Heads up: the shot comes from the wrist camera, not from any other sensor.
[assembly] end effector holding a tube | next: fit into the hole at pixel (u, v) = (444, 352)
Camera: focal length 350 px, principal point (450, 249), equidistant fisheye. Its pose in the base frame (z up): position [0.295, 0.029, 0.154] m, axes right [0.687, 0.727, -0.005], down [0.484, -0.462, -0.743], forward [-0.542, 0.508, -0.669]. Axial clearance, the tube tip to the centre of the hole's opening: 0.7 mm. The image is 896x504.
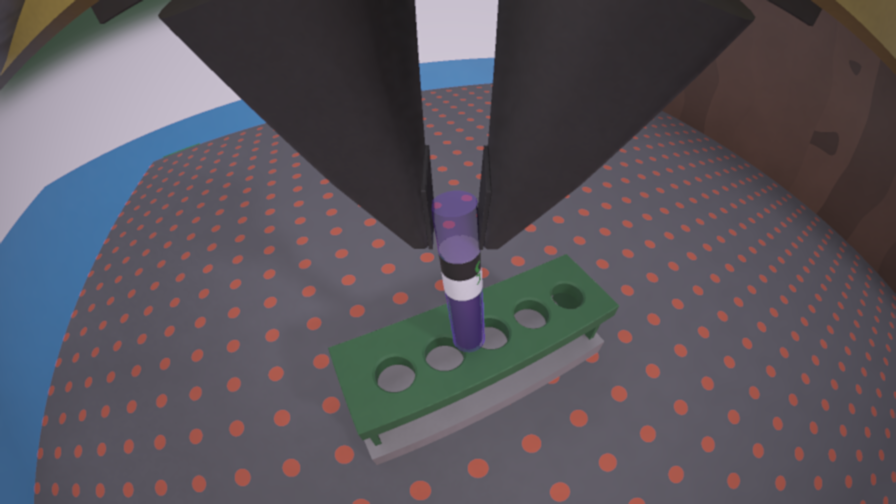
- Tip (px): (469, 340)
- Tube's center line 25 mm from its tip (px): (464, 299)
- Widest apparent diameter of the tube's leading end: 28 px
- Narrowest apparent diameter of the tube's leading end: 23 px
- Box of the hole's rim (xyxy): [424, 336, 464, 369]
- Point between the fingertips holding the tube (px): (456, 228)
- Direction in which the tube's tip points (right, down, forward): [0.10, 0.74, 0.66]
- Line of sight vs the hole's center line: 31°
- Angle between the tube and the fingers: 21°
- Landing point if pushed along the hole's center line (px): (469, 341)
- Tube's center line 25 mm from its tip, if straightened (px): (471, 299)

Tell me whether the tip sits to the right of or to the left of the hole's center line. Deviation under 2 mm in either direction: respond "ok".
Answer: Right

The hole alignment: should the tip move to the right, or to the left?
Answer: Left

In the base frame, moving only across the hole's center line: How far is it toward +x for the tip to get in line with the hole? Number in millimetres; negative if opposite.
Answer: -3.0

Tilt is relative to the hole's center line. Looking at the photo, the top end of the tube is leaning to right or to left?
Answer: left

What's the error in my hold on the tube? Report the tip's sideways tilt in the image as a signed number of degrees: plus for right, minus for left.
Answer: 5°

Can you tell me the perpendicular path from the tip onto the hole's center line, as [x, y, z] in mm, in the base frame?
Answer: [-3.0, -10.4, 0.0]

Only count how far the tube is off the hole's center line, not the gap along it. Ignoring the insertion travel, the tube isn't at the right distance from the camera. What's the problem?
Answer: It's too far from the camera.

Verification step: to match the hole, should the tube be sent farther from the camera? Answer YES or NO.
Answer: NO
